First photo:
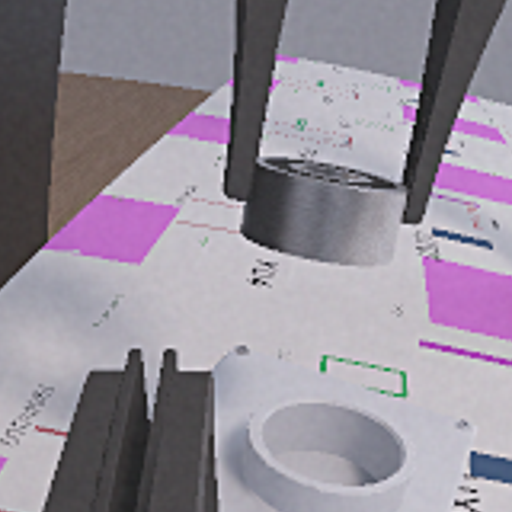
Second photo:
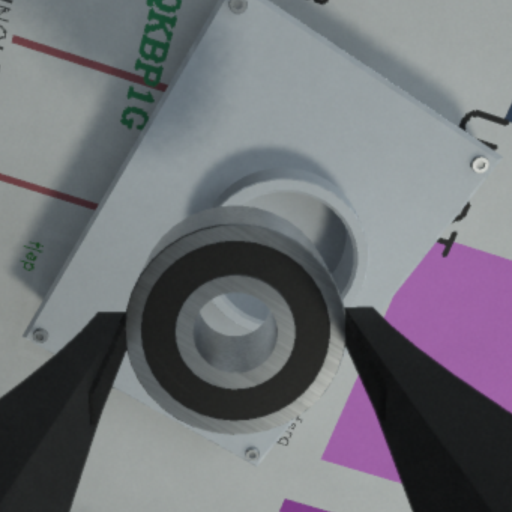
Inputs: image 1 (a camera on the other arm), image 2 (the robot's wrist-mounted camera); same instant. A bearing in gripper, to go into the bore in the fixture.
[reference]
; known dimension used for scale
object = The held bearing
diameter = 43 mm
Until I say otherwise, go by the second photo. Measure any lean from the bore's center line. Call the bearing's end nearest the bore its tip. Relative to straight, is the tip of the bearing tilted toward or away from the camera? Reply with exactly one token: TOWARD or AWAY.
AWAY

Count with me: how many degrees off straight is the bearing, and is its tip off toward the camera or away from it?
8 degrees, away from the camera.

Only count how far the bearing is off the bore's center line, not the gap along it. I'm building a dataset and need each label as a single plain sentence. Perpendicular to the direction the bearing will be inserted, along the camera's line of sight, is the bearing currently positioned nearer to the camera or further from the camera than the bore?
It is positioned nearer to the camera.

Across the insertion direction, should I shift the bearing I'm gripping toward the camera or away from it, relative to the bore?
I should shift it away from the camera.

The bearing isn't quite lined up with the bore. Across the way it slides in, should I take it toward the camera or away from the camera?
away

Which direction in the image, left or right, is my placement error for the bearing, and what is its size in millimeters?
Left, 12.6 mm

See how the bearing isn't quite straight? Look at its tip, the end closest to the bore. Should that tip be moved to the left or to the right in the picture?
Right
